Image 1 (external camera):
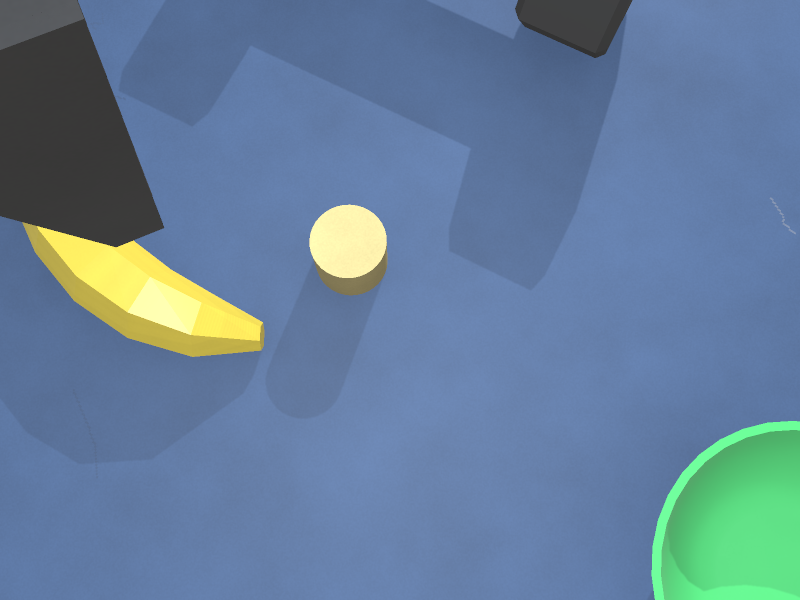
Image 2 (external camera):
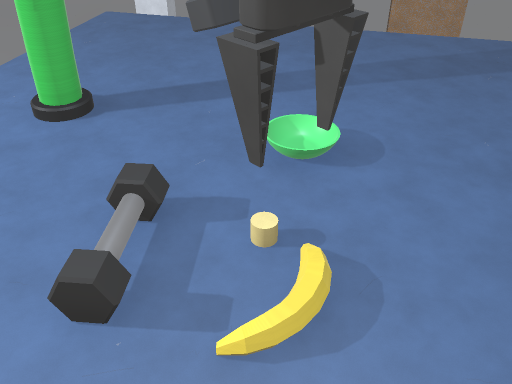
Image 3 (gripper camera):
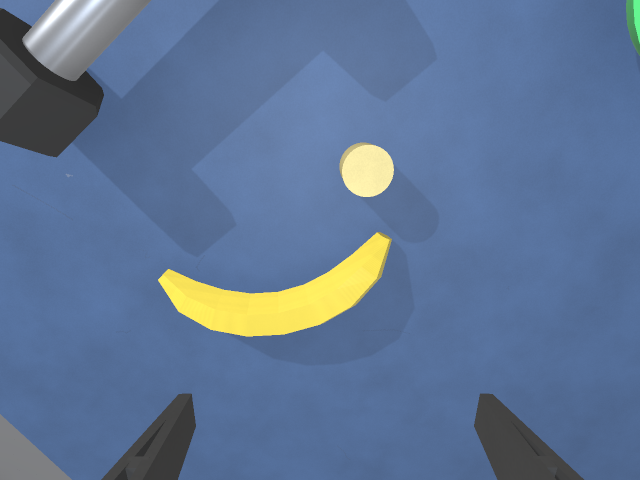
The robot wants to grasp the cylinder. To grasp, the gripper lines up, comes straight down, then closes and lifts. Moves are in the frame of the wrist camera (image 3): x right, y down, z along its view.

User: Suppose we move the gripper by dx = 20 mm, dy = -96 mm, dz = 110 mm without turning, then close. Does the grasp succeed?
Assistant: Yes.

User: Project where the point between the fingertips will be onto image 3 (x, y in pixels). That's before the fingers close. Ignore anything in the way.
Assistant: (361, 154)
